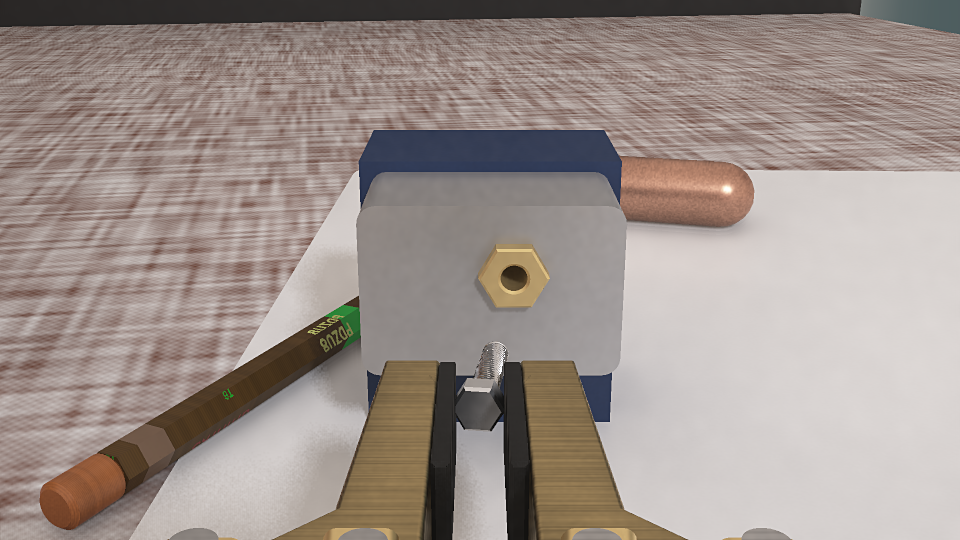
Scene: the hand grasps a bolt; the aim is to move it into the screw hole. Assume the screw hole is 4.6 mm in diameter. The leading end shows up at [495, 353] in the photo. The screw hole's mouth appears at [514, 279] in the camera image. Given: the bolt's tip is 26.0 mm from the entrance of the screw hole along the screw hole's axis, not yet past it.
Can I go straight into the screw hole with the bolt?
No. Swing the bolt's back end 8° to the right, pivoting on its leading end. Move the bolt 4 mm to the right and 2 mm nearer to the camera. Then guide it straight in.
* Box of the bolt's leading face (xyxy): [482, 340, 509, 365]
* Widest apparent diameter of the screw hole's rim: 27 px
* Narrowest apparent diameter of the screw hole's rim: 25 px
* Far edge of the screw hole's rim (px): [514, 291]
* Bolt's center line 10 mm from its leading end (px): [486, 381]
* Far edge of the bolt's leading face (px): [496, 365]
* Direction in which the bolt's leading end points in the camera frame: [0.14, -0.31, 0.94]
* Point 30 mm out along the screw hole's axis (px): [520, 350]
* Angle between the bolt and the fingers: 8°
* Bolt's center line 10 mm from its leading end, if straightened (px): [496, 382]
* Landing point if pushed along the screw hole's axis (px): [493, 291]
